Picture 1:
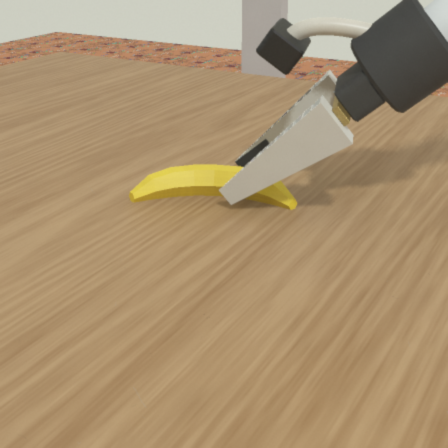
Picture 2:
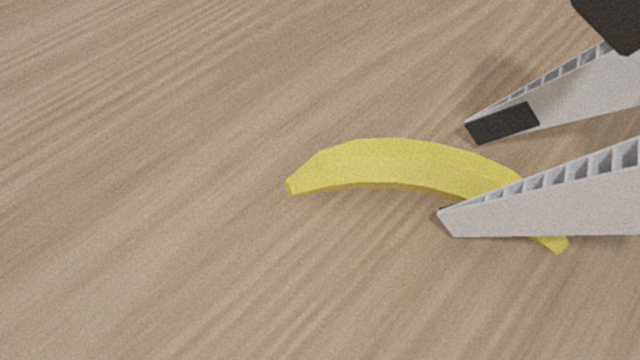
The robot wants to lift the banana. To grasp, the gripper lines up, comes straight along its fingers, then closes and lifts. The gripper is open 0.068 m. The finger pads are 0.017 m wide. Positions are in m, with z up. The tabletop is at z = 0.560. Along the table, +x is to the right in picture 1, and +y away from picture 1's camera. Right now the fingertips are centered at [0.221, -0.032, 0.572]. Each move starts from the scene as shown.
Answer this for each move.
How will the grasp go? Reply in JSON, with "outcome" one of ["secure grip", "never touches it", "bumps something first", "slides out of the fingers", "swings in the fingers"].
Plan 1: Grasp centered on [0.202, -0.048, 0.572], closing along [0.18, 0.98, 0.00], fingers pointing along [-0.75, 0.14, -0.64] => {"outcome": "secure grip"}
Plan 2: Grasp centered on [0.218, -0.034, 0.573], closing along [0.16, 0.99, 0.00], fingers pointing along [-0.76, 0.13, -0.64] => {"outcome": "secure grip"}
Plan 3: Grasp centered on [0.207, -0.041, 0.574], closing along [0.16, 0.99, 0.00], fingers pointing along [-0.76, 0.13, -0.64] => {"outcome": "secure grip"}
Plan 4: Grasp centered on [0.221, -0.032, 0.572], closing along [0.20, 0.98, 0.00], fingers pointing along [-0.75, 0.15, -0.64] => {"outcome": "secure grip"}
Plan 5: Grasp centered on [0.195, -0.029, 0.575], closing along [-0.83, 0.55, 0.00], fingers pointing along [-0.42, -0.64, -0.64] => {"outcome": "bumps something first"}
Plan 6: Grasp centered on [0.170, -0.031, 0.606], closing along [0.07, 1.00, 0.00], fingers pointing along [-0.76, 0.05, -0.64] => {"outcome": "never touches it"}
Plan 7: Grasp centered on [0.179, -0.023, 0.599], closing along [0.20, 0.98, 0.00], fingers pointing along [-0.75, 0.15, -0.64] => {"outcome": "never touches it"}
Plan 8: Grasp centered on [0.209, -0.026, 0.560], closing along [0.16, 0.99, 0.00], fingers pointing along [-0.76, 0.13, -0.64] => {"outcome": "bumps something first"}
